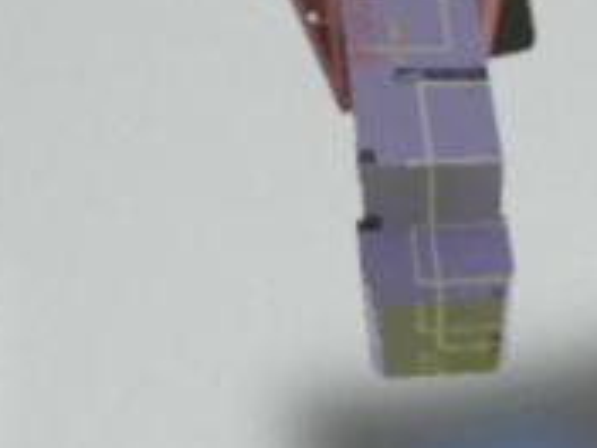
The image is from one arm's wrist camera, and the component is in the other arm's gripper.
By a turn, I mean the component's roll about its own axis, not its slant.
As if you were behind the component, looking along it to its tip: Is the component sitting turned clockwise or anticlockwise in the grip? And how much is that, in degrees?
11.8° anticlockwise
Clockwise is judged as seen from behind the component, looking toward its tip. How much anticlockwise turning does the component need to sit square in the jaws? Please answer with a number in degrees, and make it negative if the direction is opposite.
-11.8
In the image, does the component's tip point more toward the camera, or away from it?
Toward
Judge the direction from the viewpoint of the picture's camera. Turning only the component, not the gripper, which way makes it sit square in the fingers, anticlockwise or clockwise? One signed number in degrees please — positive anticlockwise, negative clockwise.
11.8
